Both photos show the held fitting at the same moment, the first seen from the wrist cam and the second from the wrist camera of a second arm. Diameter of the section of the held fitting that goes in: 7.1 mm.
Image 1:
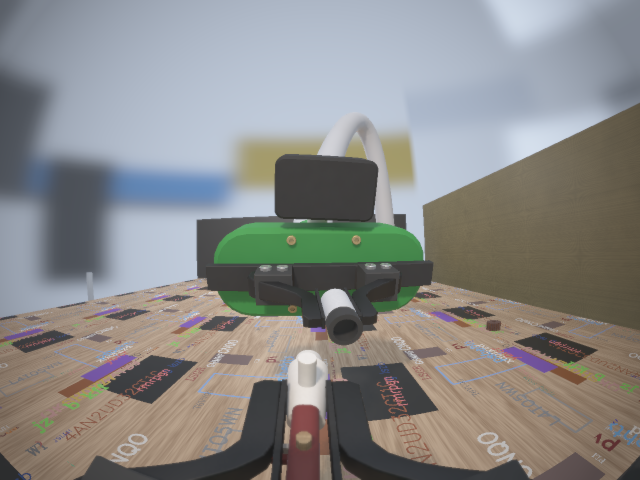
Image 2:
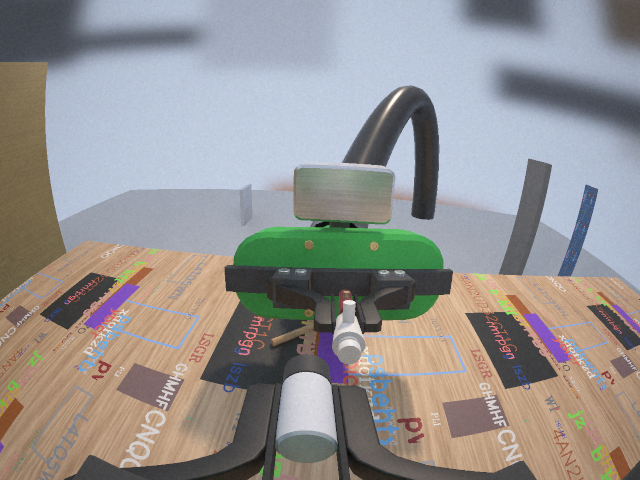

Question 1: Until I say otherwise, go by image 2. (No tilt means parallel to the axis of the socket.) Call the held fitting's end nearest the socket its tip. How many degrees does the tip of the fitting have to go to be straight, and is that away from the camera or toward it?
3°, away from the camera
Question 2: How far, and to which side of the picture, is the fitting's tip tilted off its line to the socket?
5° to the left
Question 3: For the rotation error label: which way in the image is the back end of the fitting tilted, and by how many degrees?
Right, 5°
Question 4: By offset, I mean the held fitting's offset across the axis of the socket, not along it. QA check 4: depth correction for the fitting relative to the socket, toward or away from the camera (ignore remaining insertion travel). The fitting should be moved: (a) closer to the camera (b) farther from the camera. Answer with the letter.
a
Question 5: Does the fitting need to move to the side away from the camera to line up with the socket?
No
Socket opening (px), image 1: [345, 330]
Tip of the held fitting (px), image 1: [308, 359]
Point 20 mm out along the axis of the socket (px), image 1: [360, 367]
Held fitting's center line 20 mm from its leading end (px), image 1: [306, 412]
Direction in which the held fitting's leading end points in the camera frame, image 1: [-0.01, -0.22, 0.98]
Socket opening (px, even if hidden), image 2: [306, 371]
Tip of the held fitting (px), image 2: [349, 355]
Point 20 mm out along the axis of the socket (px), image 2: [307, 332]
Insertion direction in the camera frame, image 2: [0.03, 0.20, -0.98]
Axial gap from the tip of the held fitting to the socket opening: 11 mm
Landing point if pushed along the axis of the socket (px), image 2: [355, 379]
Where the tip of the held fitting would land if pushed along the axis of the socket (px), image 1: [306, 339]
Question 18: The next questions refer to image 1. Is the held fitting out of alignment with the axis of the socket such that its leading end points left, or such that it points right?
Right
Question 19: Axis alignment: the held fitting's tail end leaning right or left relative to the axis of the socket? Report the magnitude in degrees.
6° left
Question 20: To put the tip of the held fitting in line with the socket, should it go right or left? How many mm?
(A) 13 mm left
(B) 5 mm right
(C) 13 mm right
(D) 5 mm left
C
